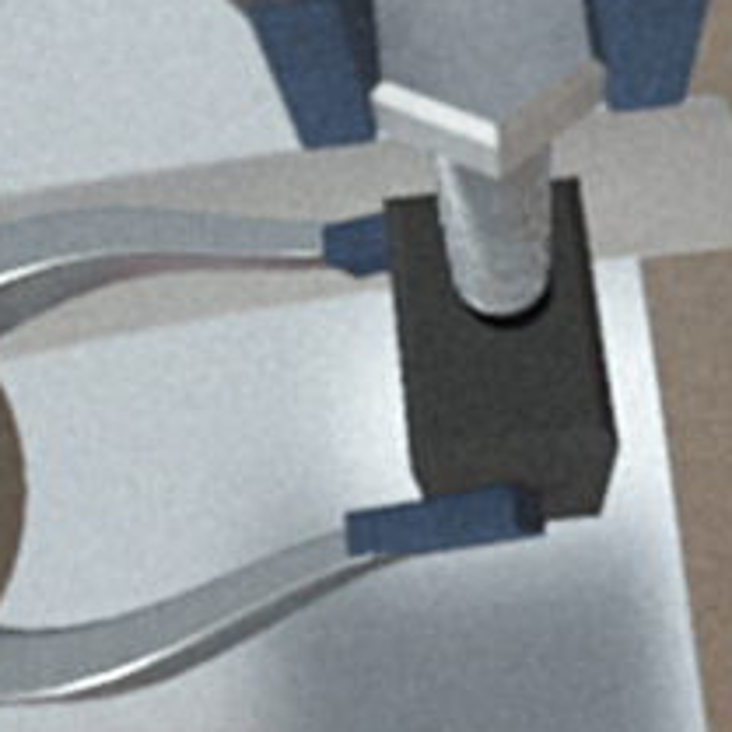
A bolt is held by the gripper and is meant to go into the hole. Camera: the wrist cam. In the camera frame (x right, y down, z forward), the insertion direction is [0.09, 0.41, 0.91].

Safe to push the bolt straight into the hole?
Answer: No. Move the bolt 1 mm right and 3 mm away from the camera. Then slide it straight in.
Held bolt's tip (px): (500, 267)
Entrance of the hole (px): (507, 285)
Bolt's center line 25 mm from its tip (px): (495, 207)
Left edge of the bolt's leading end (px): (454, 270)
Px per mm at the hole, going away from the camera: 7.2
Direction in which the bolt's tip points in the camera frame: [0.09, 0.40, 0.91]
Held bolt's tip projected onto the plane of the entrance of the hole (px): (503, 306)
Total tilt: 1 degree
